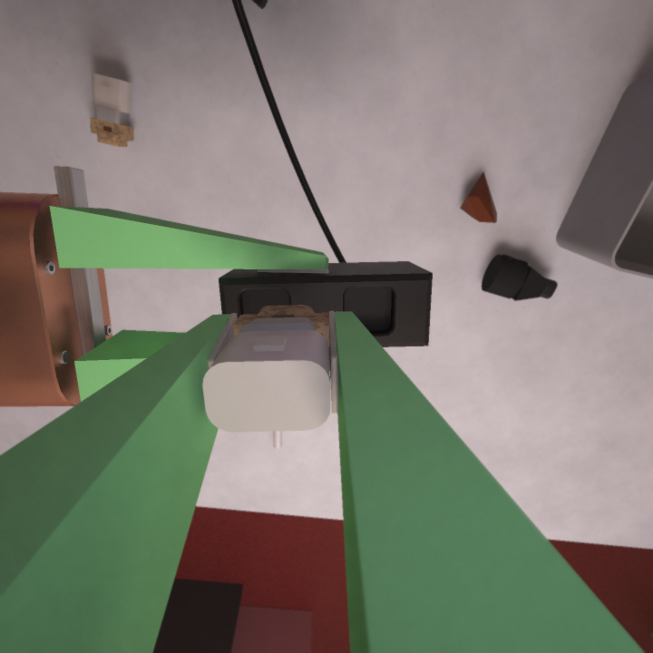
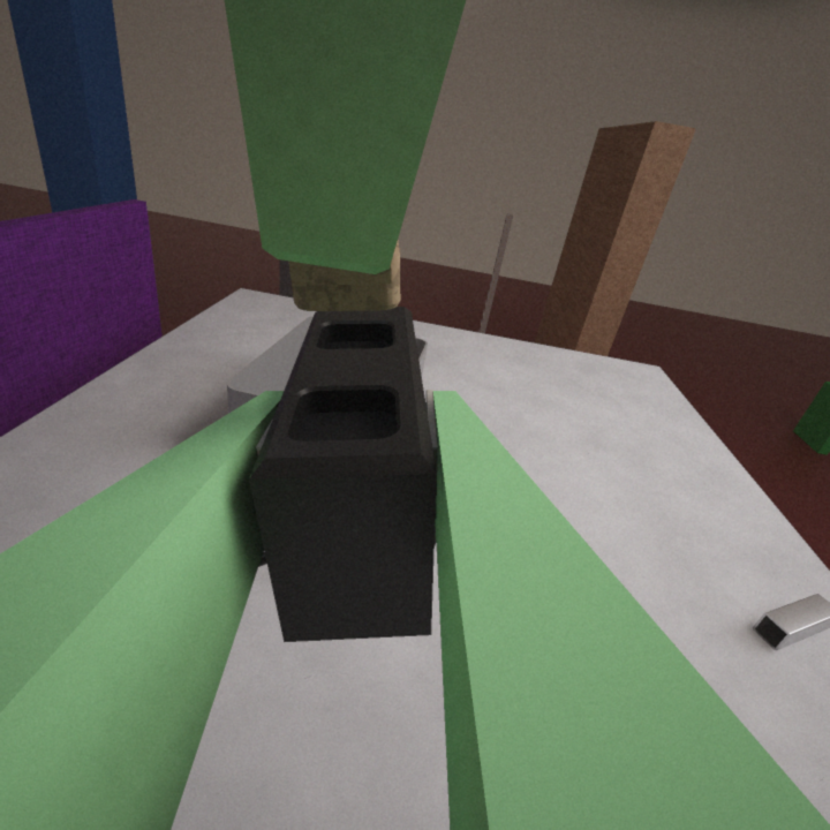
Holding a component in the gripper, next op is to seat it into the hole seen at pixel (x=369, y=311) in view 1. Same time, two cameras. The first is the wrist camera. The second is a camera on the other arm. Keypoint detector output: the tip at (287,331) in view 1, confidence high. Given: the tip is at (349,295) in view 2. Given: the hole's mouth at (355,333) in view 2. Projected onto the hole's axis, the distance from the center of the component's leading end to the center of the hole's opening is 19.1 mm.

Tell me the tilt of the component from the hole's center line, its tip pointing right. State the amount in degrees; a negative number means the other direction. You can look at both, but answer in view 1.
0
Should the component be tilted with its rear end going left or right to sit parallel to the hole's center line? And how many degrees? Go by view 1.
0°
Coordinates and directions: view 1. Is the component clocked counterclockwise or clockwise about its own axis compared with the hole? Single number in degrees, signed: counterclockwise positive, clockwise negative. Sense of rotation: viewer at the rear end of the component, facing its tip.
0
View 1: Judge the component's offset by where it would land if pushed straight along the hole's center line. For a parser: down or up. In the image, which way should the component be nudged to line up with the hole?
up
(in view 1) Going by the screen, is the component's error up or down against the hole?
The error is down on the screen.
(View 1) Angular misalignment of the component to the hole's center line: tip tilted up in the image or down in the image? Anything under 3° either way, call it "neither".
neither
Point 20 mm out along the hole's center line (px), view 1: (376,325)
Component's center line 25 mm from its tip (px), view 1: (279,356)
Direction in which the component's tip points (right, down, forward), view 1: [-0.01, -0.28, 0.96]
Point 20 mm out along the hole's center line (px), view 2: (351,255)
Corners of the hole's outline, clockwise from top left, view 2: (322,321), (392,320), (393,346), (314,348)
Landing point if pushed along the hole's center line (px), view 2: (355,385)
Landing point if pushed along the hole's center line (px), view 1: (291,317)
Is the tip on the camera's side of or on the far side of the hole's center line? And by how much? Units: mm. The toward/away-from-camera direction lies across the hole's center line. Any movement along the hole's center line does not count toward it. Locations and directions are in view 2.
30.8 mm to the camera's side
